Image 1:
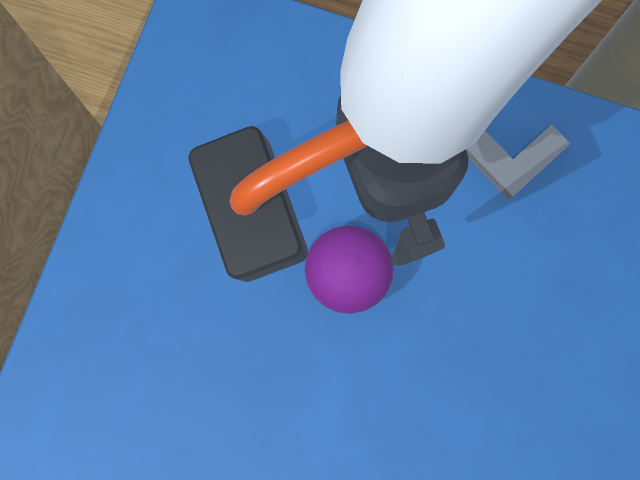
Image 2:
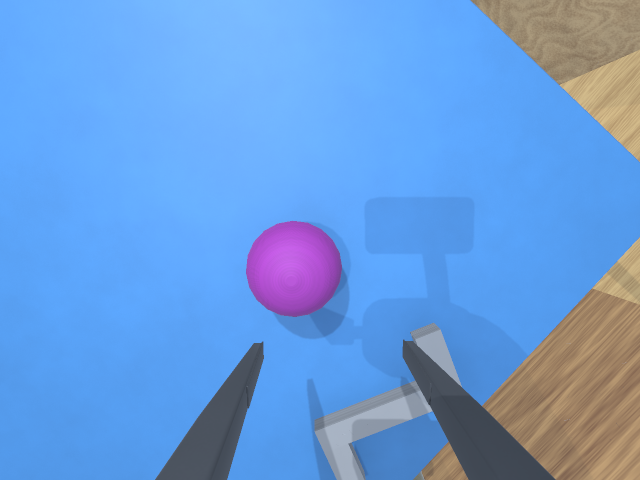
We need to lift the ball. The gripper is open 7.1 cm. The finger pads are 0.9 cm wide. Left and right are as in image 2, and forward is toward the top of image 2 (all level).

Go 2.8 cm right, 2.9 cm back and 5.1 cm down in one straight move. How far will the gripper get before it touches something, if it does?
All the way
